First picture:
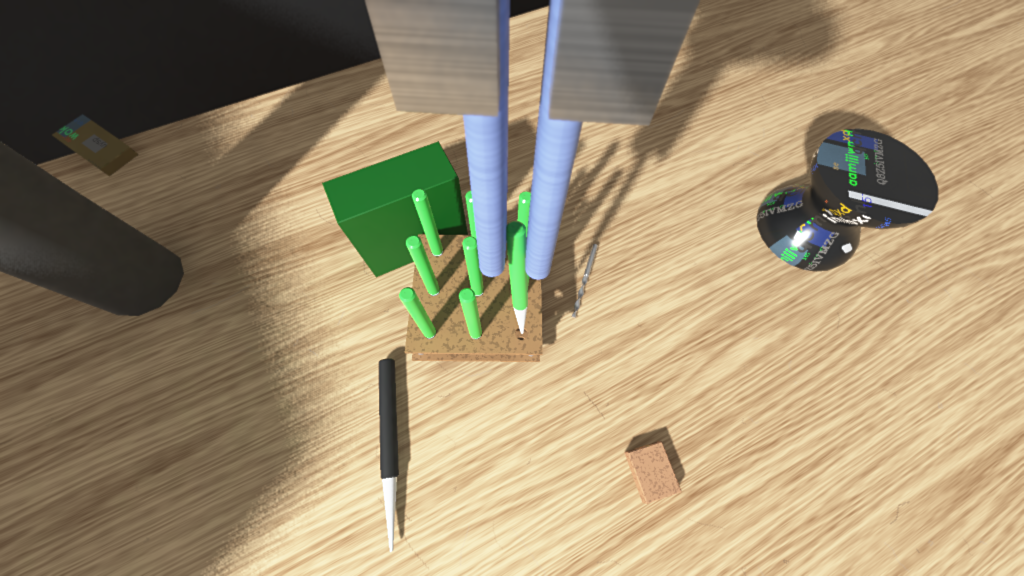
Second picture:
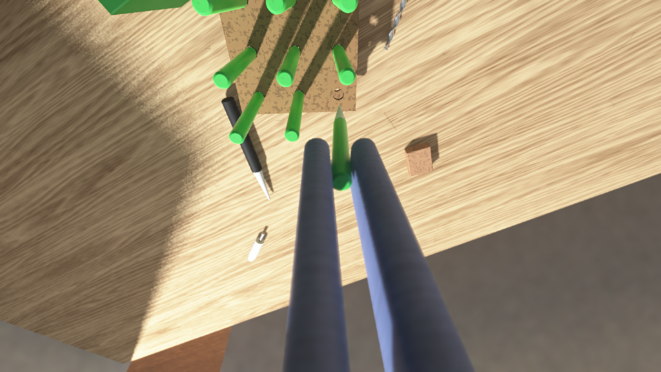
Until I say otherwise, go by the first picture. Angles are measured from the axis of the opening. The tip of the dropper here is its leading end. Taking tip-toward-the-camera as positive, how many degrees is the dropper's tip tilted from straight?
5 degrees
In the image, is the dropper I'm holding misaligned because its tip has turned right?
Yes
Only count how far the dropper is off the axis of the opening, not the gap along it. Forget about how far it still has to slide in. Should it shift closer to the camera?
No
